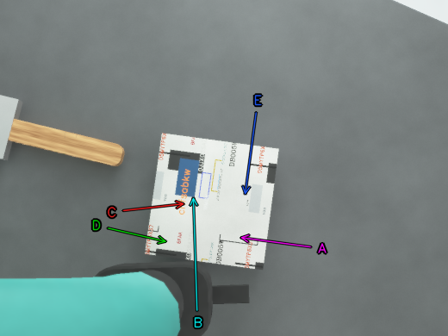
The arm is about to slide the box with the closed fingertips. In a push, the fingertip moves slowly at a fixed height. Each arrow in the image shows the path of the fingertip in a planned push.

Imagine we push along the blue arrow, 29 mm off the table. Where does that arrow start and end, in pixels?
From [256, 112] to [245, 193]

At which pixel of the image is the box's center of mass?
[212, 202]

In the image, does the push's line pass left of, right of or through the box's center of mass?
Right of it

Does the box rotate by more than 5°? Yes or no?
Yes
